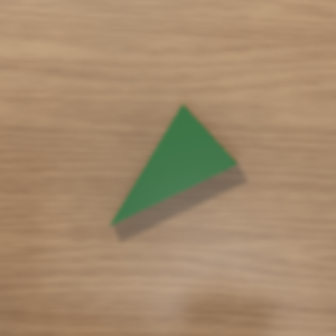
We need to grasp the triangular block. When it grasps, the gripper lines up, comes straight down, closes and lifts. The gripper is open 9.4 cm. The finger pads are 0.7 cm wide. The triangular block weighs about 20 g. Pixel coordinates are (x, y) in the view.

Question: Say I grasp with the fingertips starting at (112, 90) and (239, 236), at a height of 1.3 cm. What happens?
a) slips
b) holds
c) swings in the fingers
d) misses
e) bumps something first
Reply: b
